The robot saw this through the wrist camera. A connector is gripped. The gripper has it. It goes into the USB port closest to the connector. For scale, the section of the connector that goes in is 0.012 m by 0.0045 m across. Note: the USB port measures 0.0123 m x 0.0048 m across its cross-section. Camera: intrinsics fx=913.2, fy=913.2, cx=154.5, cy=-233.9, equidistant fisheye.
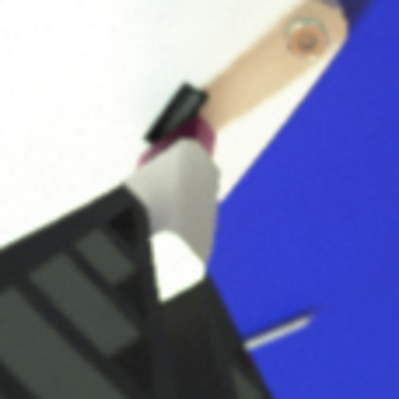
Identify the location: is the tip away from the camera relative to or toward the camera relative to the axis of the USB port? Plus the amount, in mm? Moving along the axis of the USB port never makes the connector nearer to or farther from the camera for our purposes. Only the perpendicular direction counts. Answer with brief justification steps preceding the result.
Tip at x=177, y=145, USB port at x=175, y=117
Gap along the axis ≈ 0.5 mm
Pushed straight in, it lands at x=177, y=143
Its miss has a component of 26.2 px away from the camera
Scale that way ≈ 5.48 px/mm
Offset = 26.2 / 5.48 = 4.8 mm
So: Away, 4.8 mm

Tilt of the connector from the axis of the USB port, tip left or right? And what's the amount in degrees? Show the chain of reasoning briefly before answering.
Tip at x=177, y=145
20 mm back along its center line: x=162, y=206
If it were straight, that would be at x=178, y=224
The difference has a component of 16.0 px left
At about 7.59 px/mm, that's 16.0 / 7.59 = 2.1 mm
Its rear end leans asin(2.1 / 20) = 6° that way, so its tip points right
So: Right, 6 deg

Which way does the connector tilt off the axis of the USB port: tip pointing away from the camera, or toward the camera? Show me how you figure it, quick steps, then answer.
Tip at x=177, y=145
20 mm back along its center line: x=162, y=206
If it were straight, that would be at x=178, y=224
The difference has a component of 16.3 px toward the camera
At about 5.81 px/mm, that's 16.3 / 5.81 = 2.8 mm
Its rear end leans asin(2.8 / 20) = 8° that way, so its tip points away from the camera
So: Away

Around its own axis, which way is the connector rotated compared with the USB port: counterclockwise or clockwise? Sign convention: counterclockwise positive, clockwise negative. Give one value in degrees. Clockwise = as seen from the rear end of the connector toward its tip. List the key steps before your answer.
Across its tip, its midline runs from x=168, y=134 to x=186, y=156
Matched to the USB port, that would run from x=165, y=137 to x=190, y=152
So it's rolled about 20° clockwise
So: -20

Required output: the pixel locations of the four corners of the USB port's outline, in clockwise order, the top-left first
x=183, y=80, x=210, y=94, x=167, y=152, x=140, y=139

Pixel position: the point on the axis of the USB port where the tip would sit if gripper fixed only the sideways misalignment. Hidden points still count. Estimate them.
x=175, y=119
